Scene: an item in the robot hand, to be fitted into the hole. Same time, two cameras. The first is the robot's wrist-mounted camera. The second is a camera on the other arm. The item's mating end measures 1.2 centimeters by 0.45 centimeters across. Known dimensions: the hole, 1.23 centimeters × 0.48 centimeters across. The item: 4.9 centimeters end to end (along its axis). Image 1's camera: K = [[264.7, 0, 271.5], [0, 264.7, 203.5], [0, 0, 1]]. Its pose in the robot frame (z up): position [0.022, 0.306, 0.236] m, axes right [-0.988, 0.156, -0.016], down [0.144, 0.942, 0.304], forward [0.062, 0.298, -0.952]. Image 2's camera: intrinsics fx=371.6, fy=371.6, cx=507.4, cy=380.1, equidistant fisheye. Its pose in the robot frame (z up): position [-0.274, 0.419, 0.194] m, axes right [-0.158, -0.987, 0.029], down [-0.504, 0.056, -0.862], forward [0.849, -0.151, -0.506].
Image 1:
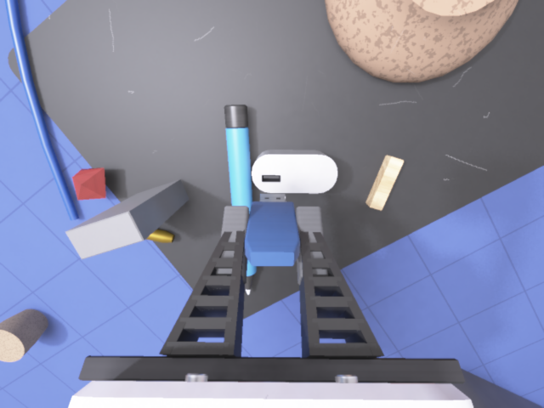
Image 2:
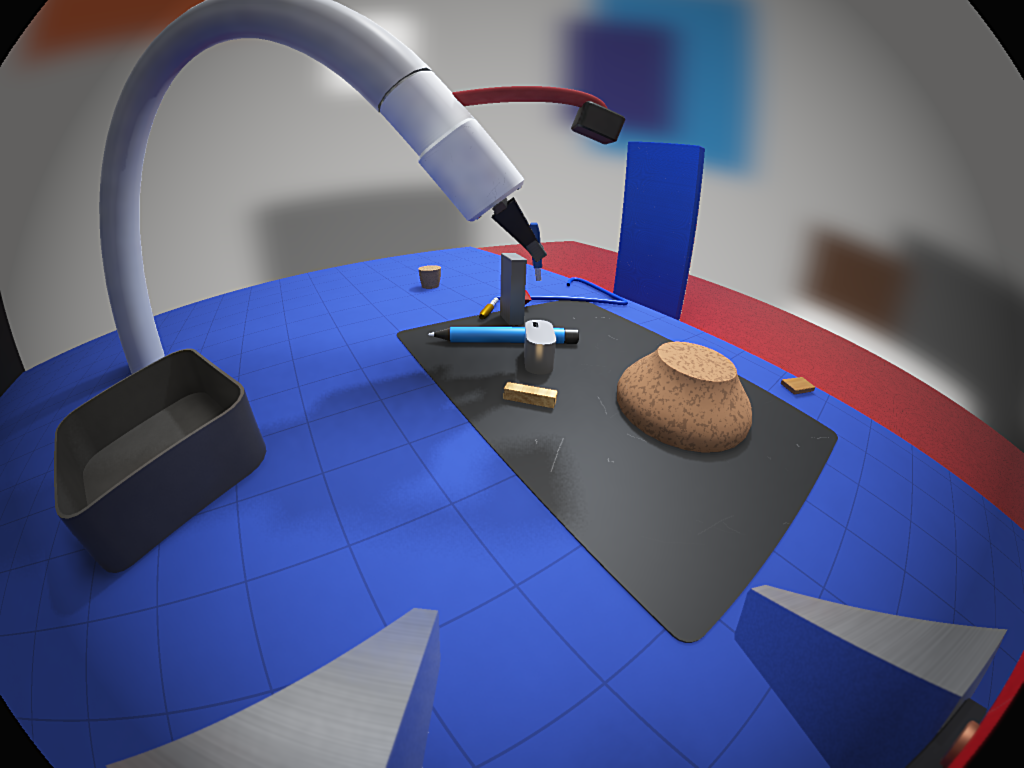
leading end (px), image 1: (272, 197)
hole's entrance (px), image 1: (271, 178)
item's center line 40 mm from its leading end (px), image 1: (272, 243)
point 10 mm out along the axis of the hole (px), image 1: (270, 182)
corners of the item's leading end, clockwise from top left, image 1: (260, 193), (285, 193), (284, 202), (260, 201)
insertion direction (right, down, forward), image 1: [0.02, -0.30, 0.95]
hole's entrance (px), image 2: (535, 324)
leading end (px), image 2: (538, 279)
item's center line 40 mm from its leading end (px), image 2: (534, 233)
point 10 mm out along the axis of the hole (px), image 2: (536, 314)
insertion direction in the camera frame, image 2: [-0.03, 0.86, 0.51]
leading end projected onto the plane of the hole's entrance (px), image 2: (535, 325)
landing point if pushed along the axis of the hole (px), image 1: (273, 178)

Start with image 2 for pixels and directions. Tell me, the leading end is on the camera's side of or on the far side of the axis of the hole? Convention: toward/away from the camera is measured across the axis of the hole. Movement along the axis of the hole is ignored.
camera's side

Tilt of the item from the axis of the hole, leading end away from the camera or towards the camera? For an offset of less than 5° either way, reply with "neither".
neither

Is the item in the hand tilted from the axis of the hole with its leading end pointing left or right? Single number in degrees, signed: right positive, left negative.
+7.3

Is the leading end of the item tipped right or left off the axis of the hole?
right

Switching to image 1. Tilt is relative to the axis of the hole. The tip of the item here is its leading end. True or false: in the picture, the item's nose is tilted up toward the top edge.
True

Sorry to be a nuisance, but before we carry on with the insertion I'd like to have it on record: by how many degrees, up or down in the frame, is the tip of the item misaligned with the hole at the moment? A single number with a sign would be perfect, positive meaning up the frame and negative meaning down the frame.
+7.3°
